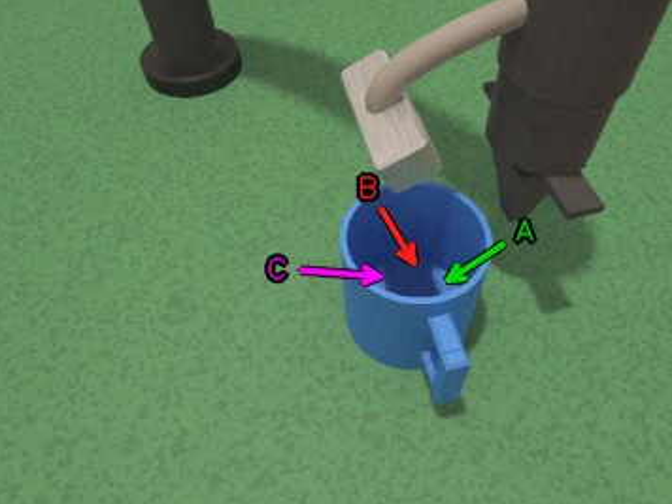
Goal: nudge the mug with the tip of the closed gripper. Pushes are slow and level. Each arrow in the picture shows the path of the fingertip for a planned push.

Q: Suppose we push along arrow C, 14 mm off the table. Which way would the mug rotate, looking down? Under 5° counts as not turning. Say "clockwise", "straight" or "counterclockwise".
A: clockwise

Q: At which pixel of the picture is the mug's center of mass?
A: (413, 290)

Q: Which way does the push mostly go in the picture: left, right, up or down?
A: right

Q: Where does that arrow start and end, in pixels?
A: From (301, 270) to (379, 276)
